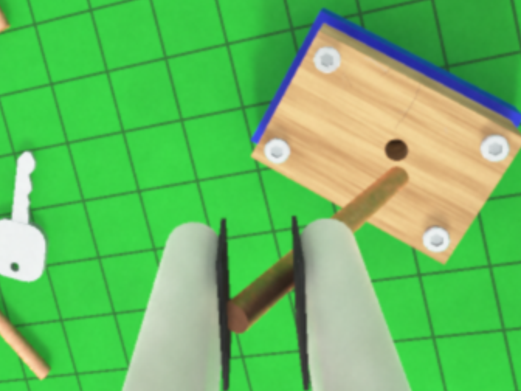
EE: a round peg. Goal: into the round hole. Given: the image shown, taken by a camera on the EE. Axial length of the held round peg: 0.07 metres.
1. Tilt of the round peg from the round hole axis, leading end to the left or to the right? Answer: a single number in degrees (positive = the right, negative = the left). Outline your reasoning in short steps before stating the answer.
Leading end at (398, 176)
50 mm back along its center line: (294, 266)
If it were straight, that would be at (409, 269)
The difference has a component of 115.7 px to the left
At about 5.72 px/mm, that's 115.7 / 5.72 = 20.2 mm
Its rear end leans asin(20.2 / 50) = 24° that way, so its leading end points to the right
Answer: 24

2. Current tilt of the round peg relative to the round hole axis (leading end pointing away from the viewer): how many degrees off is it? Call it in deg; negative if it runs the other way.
-1

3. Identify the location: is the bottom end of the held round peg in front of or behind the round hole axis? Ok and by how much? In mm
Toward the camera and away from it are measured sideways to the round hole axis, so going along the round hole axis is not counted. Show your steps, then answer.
Leading end at (398, 176), round hole at (396, 150)
Gap along the axis ≈ 17.5 mm
Pushed straight in, it lands at (395, 155)
Its miss has a component of 5.7 px away from the viewer
Scale that way ≈ 3.69 px/mm
Offset = 5.7 / 3.69 = 1.5 mm
Answer: 1.5 mm behind

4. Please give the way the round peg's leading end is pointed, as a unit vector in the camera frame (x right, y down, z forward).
[0.60, -0.20, 0.77]

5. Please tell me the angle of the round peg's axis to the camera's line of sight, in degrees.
30

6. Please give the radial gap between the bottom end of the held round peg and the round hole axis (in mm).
1.6
